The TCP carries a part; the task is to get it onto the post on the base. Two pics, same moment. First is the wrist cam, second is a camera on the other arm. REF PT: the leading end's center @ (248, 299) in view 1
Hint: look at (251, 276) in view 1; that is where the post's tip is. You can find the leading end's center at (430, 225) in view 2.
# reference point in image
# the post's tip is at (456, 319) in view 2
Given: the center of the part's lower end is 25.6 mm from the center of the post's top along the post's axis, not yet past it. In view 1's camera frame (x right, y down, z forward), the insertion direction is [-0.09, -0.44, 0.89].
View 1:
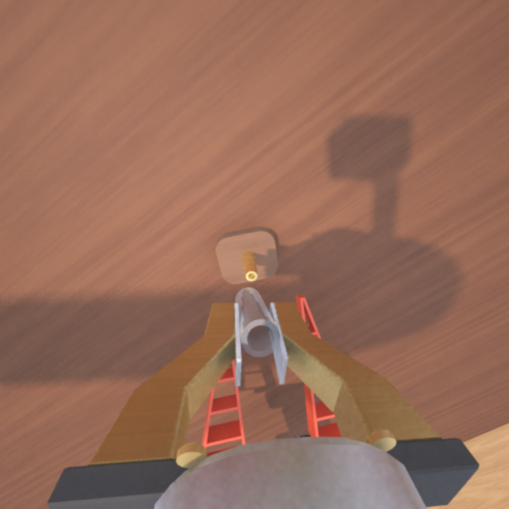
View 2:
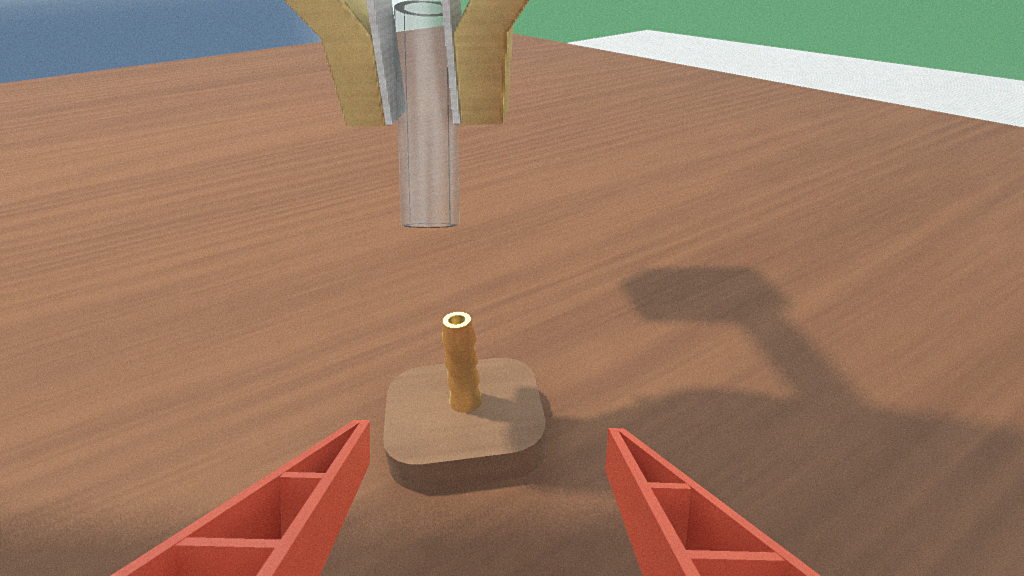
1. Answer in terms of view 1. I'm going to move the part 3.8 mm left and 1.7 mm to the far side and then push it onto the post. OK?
No. That move goes the wrong way. Tilt the part's back end 4° left and 20° to the far side, pivoting on its leading end. Shift the part 3.8 mm right and 1.7 mm to the far side. Then guide it straight on.
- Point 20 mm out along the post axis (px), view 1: (254, 295)
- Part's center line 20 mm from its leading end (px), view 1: (252, 312)
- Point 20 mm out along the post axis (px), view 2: (448, 249)
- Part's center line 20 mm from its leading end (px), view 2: (428, 136)
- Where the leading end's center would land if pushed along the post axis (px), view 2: (441, 317)
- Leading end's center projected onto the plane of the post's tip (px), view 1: (245, 274)

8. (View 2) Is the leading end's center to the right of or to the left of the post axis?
Left

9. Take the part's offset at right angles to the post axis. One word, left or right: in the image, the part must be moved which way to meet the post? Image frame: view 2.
right
